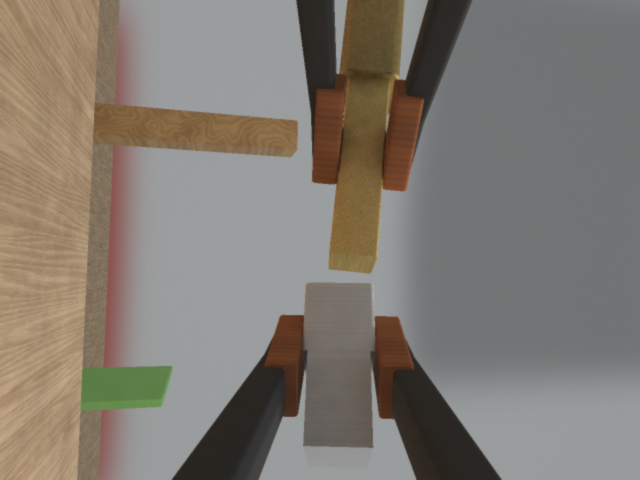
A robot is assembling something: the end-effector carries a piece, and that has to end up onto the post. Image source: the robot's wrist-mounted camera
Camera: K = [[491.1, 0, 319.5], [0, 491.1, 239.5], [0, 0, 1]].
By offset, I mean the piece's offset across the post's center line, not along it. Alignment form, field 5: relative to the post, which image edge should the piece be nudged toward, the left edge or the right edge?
Right edge
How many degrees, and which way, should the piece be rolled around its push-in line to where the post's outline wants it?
3° clockwise.
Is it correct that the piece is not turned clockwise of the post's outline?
Yes
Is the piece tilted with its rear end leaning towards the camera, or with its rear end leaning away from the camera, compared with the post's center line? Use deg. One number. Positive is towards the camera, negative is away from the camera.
15
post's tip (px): (351, 263)
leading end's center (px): (339, 301)
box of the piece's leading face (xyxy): [305, 281, 373, 319]
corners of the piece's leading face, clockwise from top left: (305, 281), (373, 282), (369, 319), (309, 318)
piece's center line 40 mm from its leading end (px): (338, 423)
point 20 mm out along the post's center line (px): (346, 320)
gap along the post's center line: 13.9 mm
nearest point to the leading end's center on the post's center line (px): (347, 302)
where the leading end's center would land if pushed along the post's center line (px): (343, 262)
